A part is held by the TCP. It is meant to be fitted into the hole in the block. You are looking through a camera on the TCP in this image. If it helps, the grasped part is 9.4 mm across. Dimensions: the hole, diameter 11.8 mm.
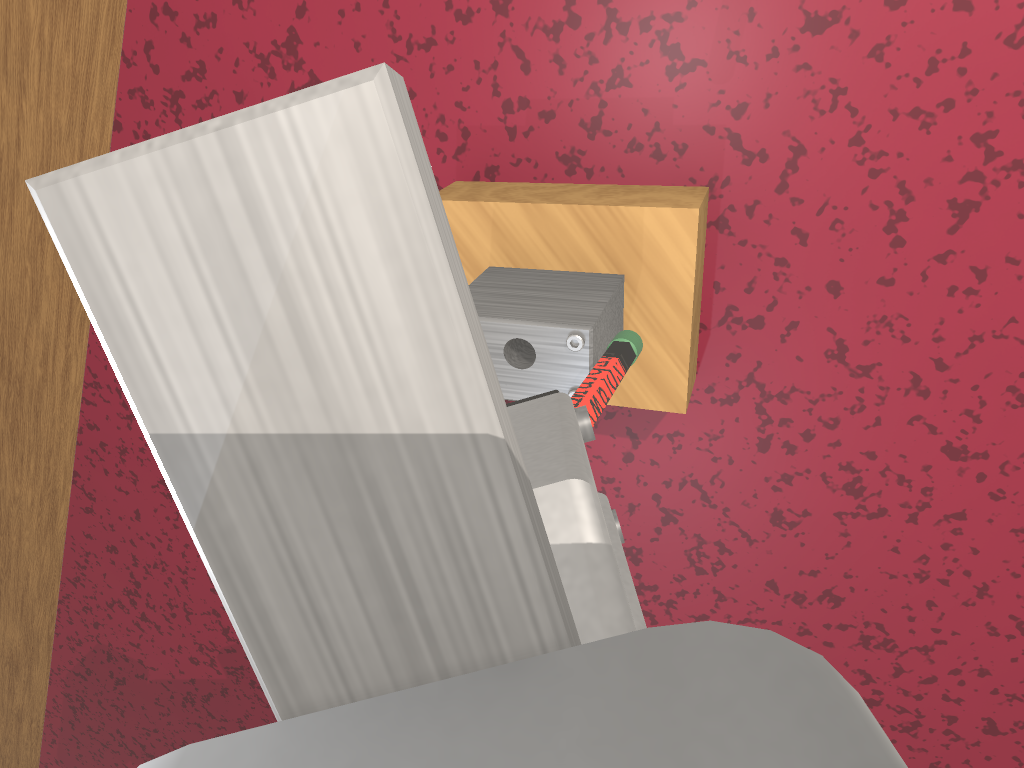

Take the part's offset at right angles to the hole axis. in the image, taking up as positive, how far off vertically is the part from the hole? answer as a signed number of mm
+14.3 mm
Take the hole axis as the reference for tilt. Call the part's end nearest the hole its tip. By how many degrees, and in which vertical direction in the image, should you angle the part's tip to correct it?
8° up
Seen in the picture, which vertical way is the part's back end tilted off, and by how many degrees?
Up, 8°
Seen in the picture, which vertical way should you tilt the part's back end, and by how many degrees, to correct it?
Down, 8°
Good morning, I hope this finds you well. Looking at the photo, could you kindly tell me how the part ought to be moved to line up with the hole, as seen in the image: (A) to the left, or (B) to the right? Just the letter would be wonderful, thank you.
A
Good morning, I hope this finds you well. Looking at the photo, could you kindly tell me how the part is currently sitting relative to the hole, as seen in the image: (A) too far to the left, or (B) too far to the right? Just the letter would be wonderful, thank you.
B
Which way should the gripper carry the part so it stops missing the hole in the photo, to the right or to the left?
It should carry it to the left.
